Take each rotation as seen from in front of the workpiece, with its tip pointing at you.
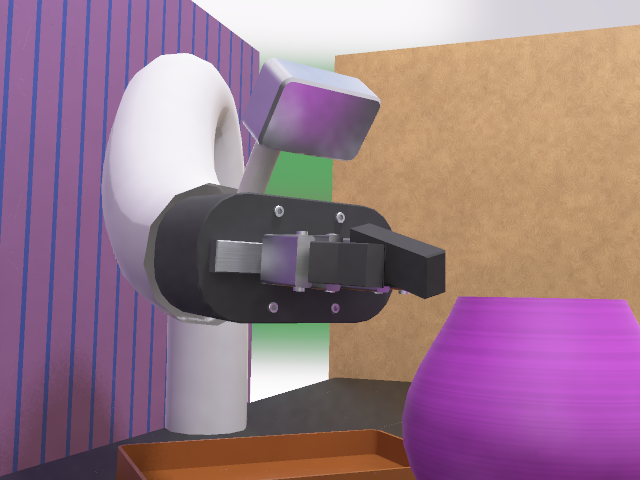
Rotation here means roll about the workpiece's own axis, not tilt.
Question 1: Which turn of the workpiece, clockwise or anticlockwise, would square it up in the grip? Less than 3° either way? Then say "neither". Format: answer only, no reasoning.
Clockwise
